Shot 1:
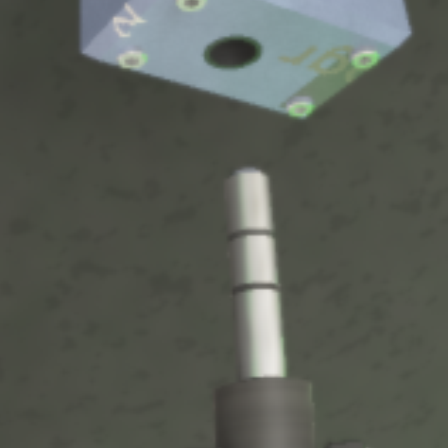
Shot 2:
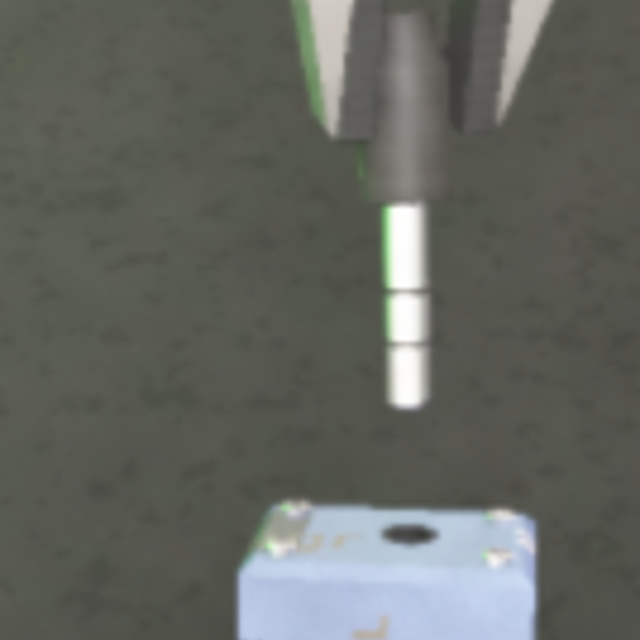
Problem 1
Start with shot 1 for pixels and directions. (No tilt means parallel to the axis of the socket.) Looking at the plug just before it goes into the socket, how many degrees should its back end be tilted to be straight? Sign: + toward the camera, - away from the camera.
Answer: +4°

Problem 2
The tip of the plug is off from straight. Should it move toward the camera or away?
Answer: away
